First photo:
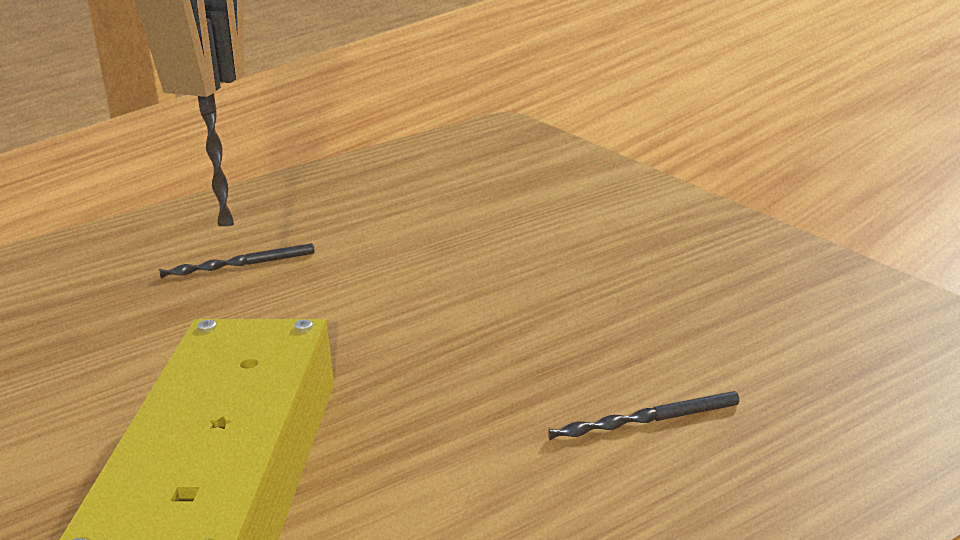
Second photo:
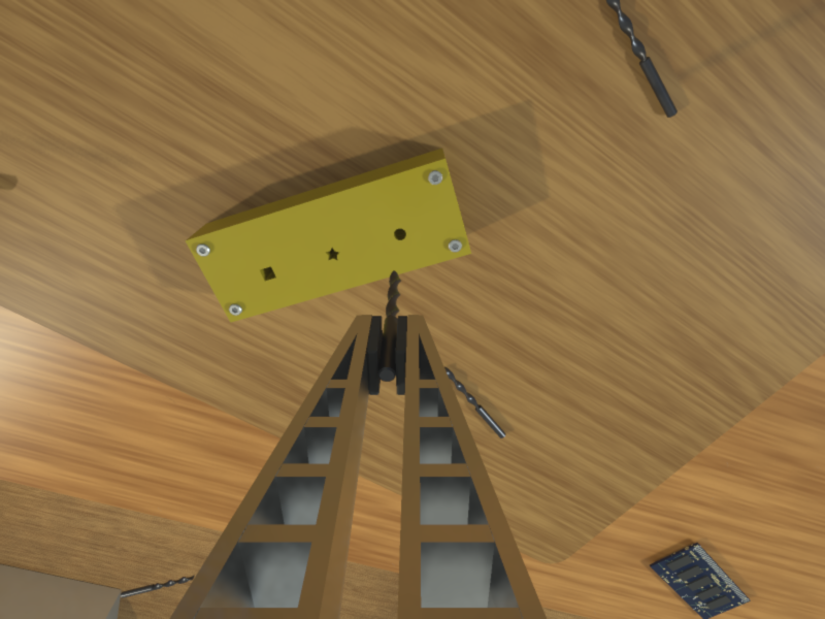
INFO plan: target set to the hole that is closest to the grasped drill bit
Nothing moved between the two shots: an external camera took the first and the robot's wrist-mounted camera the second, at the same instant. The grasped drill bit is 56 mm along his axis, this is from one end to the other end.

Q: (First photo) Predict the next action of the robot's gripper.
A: It's lined up and straight, so slide it straight in.

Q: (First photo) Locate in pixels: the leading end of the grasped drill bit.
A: (226, 225)

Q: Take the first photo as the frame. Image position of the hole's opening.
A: (249, 363)

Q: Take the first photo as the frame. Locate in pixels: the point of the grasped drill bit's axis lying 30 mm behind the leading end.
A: (208, 114)

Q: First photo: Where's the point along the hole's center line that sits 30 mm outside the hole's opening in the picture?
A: (233, 265)

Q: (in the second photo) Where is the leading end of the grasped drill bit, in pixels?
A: (395, 275)

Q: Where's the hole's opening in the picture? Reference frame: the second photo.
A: (400, 234)

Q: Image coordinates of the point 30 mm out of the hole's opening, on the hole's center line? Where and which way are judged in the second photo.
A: (397, 263)

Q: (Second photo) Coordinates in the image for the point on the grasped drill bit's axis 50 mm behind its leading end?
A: (388, 361)

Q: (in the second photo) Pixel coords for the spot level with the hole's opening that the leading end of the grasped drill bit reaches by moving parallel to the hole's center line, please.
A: (399, 233)

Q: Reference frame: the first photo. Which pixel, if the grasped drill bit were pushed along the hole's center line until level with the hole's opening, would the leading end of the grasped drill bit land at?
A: (247, 363)

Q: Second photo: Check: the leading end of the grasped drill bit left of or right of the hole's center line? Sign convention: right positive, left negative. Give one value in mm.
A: -0.1
